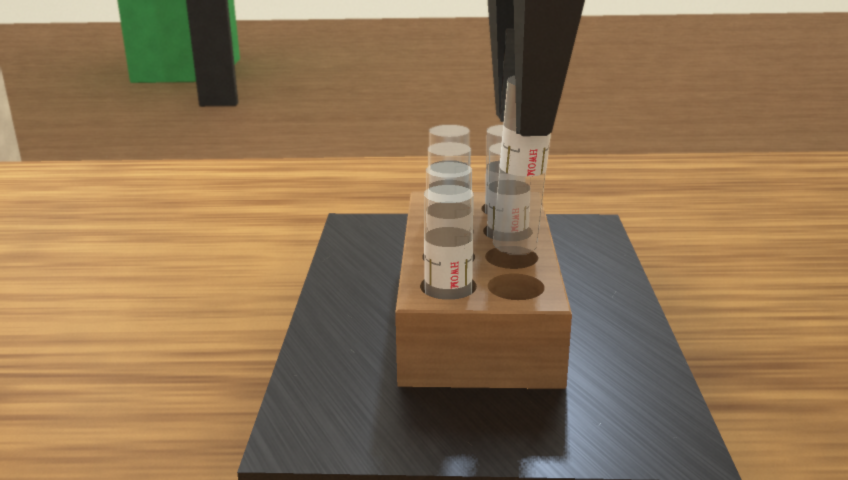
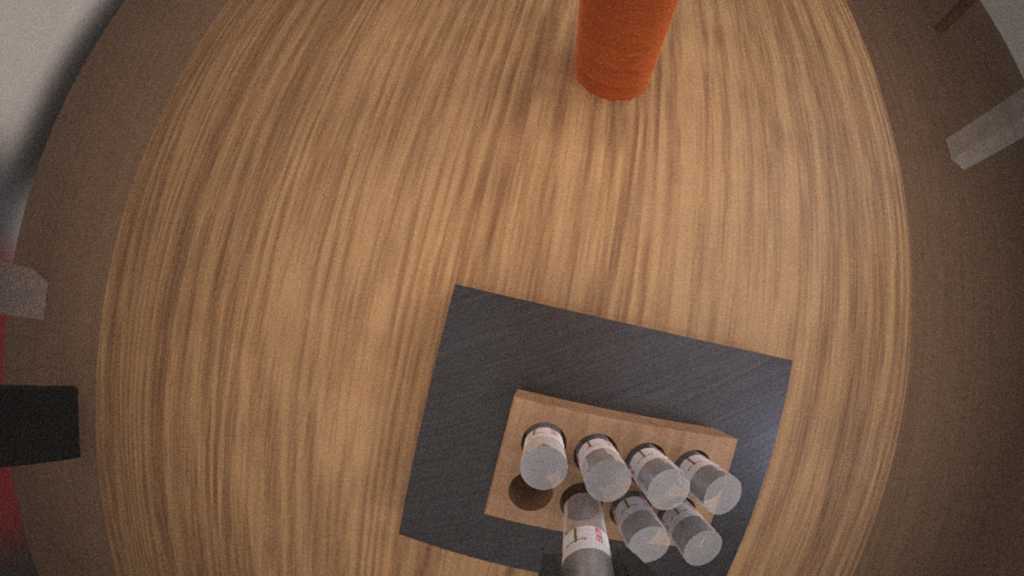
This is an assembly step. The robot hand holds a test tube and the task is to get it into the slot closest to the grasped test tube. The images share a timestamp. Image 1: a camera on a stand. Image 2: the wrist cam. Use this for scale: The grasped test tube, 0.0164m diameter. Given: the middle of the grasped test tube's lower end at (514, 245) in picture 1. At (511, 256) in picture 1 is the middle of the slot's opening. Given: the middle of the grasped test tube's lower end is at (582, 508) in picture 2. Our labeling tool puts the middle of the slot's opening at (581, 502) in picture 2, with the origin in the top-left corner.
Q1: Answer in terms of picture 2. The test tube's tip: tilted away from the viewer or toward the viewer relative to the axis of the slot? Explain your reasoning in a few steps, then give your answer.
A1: If it were straight, the test tube would be seen about 25° from end-on
It's seen about 27° from end-on
Its back end leans 27 - 25 = 2° away from the viewer, so its tip points toward the viewer
Final answer: toward
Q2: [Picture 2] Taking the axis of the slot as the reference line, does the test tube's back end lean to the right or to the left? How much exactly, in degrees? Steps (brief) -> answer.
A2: Tip at (582, 508)
30 mm back along its center line: (585, 542)
If it were straight, that would be at (590, 539)
The difference has a component of 5.4 px to the left
At about 2.77 px/mm, that's 5.4 / 2.77 = 1.9 mm
Its back end leans asin(1.9 / 30) = 4° that way, so its tip points to the right
Final answer: 4° left
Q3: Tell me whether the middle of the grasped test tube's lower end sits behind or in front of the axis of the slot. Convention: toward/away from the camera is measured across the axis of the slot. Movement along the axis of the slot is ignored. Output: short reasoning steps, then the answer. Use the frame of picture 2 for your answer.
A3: Picture 2: tip at (582, 508), slot at (581, 502)
Picture 1: tip at (514, 245), slot at (511, 256)
Let g be the gap along the axis, d the offset away from picture 2's camera, and s the offset to the right in picture 2
s ≈ -0.2 mm
In picture 2 it looks 2.8 mm out along the axis: 0.41 g + 0.91 d = 2.8
In picture 1 it looks 4.2 mm out along the axis: 0.9 g + 0.23 d + 0.37 s = 4.2
Solving: g = 4.5 mm, d = 1.1 mm
Final answer: behind
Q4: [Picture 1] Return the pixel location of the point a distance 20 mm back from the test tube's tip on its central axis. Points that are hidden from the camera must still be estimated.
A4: (519, 196)
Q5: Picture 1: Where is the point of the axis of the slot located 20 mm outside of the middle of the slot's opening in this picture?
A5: (513, 207)
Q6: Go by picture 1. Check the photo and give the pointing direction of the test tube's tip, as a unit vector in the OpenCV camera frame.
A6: [-0.04, 0.89, 0.45]
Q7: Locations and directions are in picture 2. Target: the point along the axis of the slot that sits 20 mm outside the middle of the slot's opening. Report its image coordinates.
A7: (586, 521)
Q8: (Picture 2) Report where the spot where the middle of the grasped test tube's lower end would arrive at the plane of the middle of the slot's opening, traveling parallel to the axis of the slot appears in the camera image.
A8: (581, 504)
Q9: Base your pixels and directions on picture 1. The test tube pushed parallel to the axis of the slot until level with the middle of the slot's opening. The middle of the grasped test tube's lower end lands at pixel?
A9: (514, 256)
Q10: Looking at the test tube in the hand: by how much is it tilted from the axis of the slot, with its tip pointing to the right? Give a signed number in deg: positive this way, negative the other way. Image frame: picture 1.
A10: -3
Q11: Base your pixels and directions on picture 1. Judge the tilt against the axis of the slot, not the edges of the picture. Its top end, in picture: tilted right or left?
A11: right
